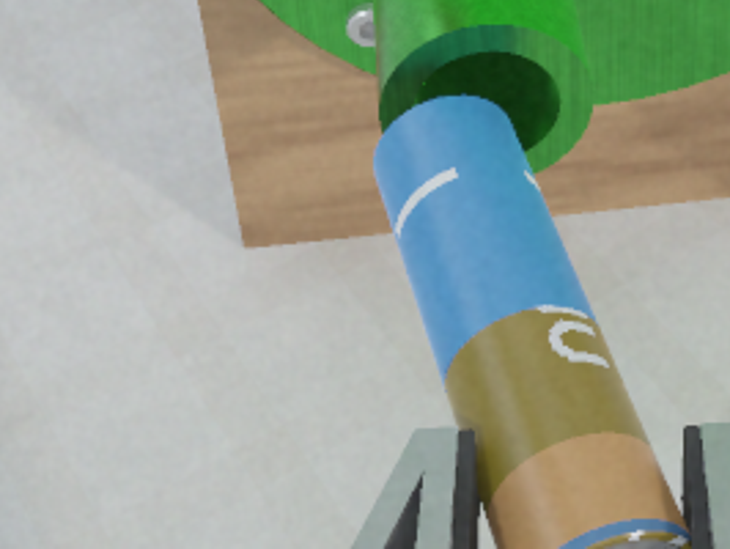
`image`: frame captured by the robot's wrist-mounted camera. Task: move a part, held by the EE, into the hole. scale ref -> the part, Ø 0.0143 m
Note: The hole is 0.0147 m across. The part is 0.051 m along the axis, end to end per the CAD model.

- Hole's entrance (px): [487, 108]
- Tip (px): [443, 148]
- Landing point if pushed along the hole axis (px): [441, 132]
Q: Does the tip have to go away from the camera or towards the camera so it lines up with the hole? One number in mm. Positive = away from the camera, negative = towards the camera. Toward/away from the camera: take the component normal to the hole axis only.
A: -2.4
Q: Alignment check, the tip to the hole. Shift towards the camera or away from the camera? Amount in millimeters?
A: Towards, 2.4 mm
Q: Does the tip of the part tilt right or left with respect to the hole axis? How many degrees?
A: Left, 11°
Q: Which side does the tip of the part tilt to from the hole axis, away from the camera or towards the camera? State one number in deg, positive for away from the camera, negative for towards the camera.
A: -1
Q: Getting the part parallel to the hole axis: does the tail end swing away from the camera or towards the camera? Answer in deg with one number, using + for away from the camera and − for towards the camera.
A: -1
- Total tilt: 11°
